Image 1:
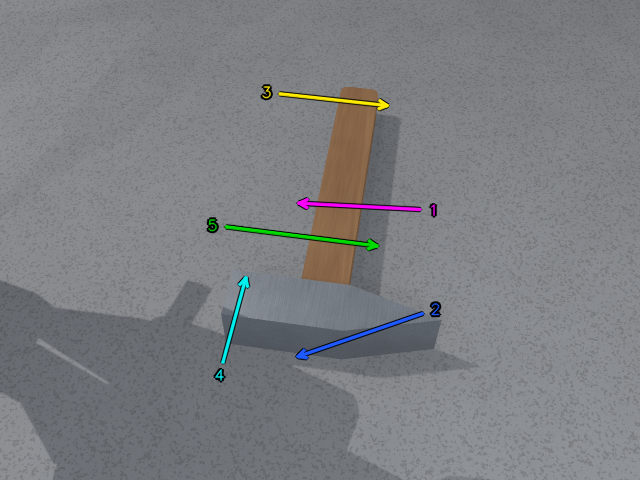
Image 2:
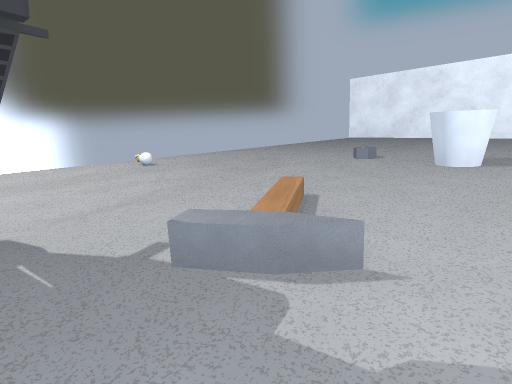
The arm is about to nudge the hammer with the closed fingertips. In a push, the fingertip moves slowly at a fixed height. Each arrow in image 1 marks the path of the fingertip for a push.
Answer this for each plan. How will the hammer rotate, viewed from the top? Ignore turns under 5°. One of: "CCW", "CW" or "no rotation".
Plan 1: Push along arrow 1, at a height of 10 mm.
CCW
